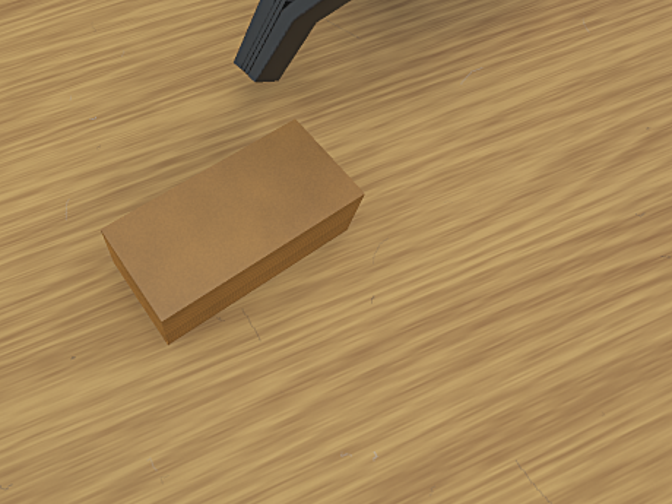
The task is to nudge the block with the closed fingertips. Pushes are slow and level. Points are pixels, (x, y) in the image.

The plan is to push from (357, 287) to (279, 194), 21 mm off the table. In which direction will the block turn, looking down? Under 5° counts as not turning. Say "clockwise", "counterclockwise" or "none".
counterclockwise
